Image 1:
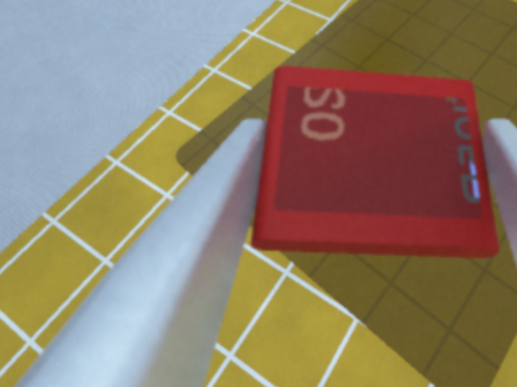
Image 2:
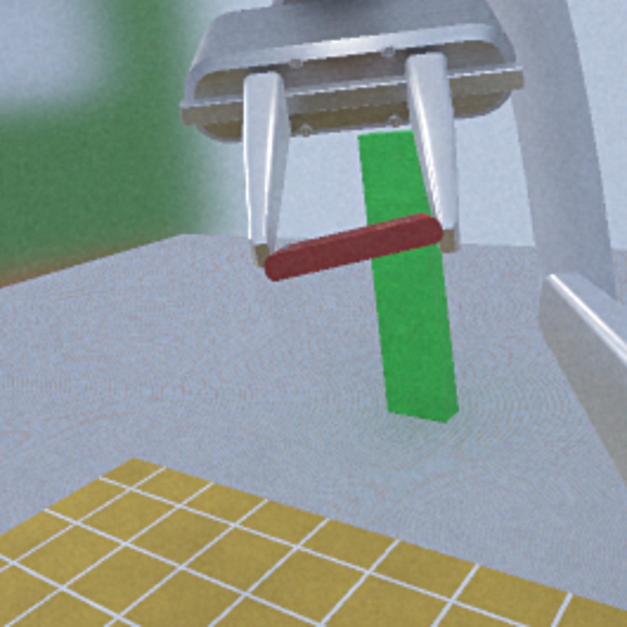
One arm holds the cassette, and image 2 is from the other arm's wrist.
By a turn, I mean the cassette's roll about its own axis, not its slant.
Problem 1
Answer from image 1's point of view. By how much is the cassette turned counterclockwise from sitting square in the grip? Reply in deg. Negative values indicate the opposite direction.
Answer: -9

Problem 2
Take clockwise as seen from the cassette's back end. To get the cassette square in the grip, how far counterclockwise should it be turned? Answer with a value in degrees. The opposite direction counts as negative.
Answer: 9

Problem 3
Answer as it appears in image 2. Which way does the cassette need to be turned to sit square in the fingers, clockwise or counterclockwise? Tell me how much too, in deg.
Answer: 9° clockwise
